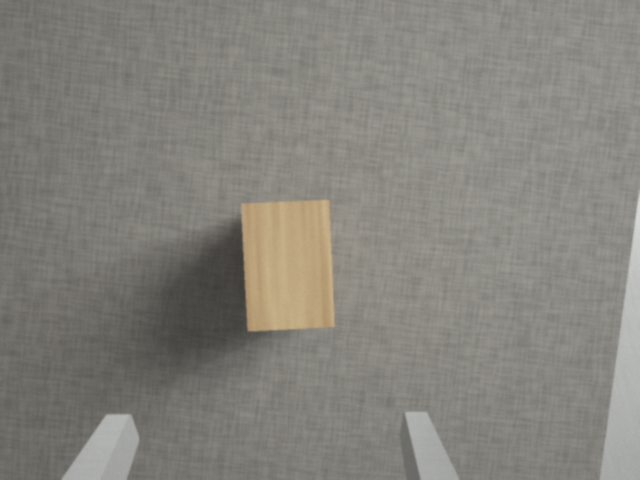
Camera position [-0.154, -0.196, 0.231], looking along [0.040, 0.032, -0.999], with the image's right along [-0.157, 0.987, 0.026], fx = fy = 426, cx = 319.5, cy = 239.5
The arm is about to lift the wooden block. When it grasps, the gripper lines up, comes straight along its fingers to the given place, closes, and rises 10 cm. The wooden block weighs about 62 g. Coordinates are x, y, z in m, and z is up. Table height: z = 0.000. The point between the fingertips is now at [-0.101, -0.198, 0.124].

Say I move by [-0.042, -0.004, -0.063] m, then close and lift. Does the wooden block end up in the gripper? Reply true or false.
false

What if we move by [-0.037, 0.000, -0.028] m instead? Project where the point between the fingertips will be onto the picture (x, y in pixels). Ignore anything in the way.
[295, 268]

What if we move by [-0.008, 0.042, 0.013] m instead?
[449, 440]

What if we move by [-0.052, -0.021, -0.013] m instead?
[228, 213]

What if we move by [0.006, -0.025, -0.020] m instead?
[191, 400]

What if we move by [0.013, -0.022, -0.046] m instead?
[215, 389]
